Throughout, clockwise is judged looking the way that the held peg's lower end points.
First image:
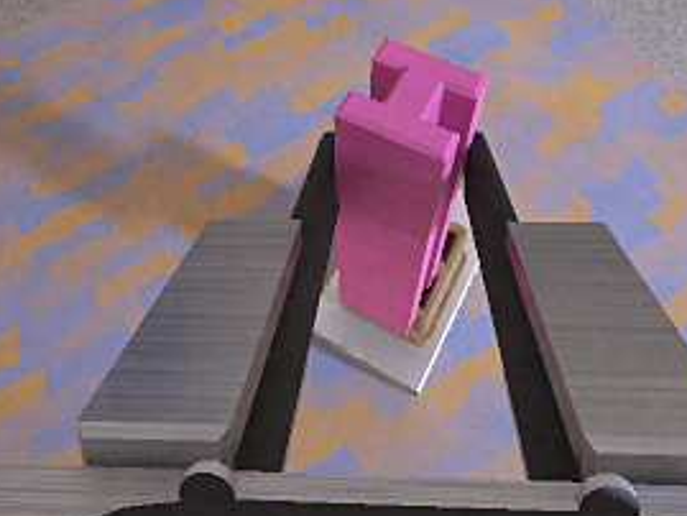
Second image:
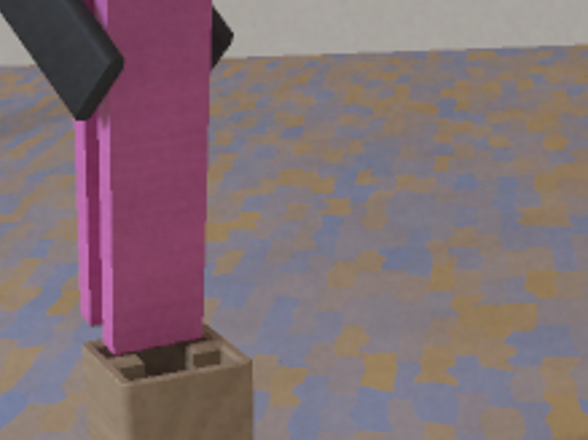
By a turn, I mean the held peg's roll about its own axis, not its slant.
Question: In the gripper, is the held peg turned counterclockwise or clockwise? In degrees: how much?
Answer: Clockwise, 25°
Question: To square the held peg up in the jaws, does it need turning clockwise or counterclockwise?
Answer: Counterclockwise
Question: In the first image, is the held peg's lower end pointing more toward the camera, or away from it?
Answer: Away
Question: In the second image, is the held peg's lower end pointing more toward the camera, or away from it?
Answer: Away
